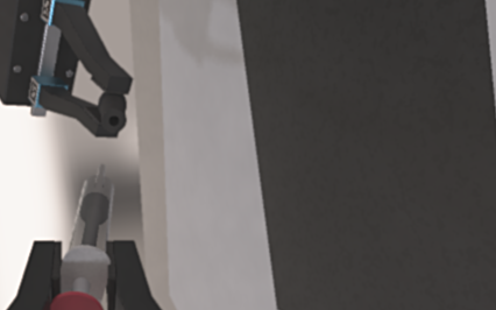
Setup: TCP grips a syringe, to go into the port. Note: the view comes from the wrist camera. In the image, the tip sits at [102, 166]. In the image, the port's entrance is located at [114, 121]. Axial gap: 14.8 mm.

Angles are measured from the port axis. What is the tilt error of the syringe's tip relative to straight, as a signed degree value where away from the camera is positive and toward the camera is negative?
+3°
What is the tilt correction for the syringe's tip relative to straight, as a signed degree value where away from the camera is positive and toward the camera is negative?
-3°
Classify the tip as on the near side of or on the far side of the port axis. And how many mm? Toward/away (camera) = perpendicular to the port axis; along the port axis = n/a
Far side, 17 mm
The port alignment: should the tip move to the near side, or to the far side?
Near side
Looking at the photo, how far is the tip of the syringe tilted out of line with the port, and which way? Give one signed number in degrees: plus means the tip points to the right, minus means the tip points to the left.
4°
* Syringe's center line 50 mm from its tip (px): [93, 217]
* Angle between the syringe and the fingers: 6°
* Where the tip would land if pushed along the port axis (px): [102, 154]
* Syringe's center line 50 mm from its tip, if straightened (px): [103, 222]
